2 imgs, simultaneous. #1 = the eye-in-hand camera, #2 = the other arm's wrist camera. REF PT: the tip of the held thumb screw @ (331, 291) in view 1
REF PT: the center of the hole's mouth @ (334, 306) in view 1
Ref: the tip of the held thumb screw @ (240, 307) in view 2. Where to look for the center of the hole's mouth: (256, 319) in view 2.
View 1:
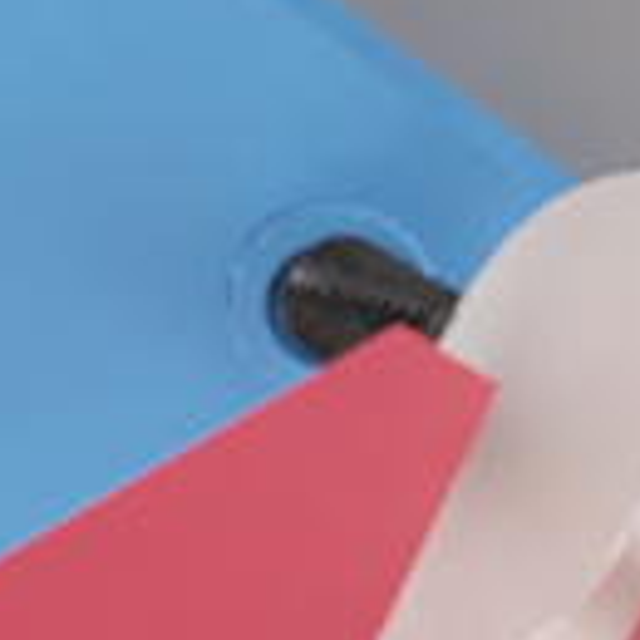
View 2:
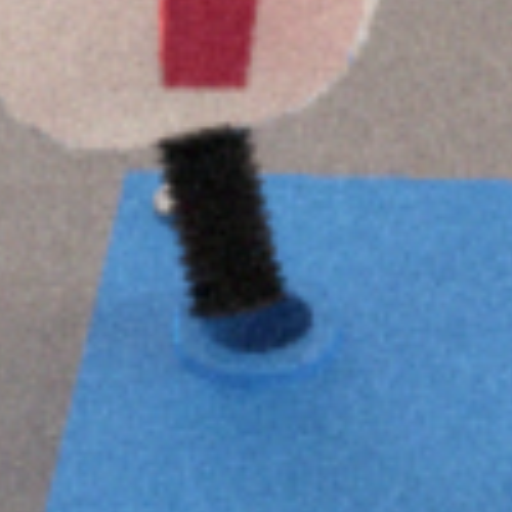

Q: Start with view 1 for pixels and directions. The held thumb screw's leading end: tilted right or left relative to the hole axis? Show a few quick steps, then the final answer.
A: Leading end at (331, 291)
30 mm back along its center line: (624, 470)
If it were straight, that would be at (364, 464)
The difference has a component of 259.3 px right
At about 18.99 px/mm, that's 259.3 / 18.99 = 13.7 mm
Its tail end leans asin(13.7 / 30) = 27° that way, so its leading end points left
Answer: left

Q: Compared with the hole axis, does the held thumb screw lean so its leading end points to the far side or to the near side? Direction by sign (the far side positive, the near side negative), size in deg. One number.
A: -10

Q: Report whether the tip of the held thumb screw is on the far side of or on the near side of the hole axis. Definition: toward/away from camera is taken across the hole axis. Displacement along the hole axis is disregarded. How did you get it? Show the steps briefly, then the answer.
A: View 1: leading end at (331, 291), hole at (334, 306)
View 2: leading end at (240, 307), hole at (256, 319)
Let g be the gap along the axis, d the offset away from view 1's camera, and s the offset to the right in view 1
s ≈ 0.0 mm
In view 1 it looks -0.9 mm out along the axis: 0.31 g + 0.95 d = -0.9
In view 2 it looks 0.9 mm out along the axis: 0.81 g + 0.37 d + 0.46 s = 0.9
Solving: g = 1.8 mm, d = -1.5 mm
Answer: near side
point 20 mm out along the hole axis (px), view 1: (354, 414)
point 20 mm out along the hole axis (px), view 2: (246, 97)
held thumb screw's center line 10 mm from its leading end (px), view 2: (211, 179)
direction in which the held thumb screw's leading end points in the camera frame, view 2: [0.22, 0.95, 0.21]
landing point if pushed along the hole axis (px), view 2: (241, 327)
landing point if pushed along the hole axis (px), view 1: (330, 282)

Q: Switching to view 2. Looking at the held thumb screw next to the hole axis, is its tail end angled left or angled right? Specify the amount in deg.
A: 10° left

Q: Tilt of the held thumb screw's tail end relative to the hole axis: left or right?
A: left
